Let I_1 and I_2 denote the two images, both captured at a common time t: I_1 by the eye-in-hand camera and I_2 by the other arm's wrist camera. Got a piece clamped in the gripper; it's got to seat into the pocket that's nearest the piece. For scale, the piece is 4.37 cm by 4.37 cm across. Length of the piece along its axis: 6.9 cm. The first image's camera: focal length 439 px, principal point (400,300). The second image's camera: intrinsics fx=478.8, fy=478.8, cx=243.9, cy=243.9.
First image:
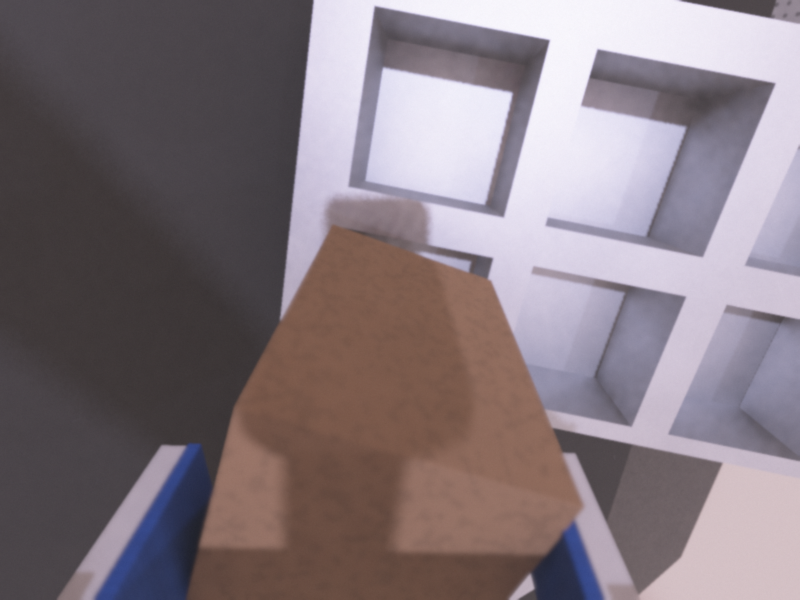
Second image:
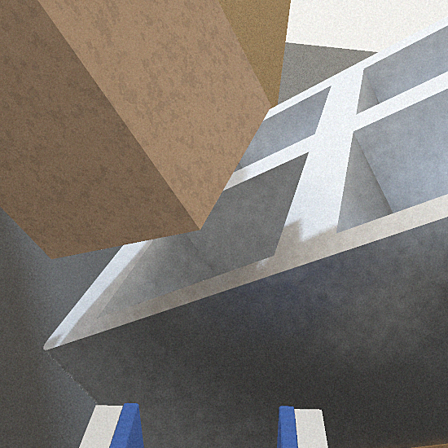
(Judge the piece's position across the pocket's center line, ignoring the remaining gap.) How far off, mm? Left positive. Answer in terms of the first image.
4.3 mm
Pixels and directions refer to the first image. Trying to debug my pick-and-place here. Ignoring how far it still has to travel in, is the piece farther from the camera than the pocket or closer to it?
Closer
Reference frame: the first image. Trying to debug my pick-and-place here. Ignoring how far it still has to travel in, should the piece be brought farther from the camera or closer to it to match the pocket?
Farther
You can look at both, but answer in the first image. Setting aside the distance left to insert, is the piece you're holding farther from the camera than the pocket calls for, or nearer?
Nearer
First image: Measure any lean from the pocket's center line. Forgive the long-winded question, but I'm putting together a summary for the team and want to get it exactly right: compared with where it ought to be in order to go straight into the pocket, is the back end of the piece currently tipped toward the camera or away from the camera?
Away
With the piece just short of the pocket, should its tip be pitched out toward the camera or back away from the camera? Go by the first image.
Back away from the camera
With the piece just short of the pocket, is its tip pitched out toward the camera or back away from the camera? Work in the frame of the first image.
Out toward the camera
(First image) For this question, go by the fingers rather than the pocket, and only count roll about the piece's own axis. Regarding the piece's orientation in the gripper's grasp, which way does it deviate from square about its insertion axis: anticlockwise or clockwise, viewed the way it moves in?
Clockwise
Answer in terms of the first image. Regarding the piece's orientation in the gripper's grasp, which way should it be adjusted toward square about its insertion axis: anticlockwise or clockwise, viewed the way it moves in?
Anticlockwise
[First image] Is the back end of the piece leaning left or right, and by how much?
Right, 5°
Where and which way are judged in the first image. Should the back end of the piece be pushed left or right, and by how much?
Left, 5°
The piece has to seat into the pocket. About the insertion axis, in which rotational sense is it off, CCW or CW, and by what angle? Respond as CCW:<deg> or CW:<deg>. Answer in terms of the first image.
CW:10
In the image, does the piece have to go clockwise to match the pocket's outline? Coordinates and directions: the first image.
No.
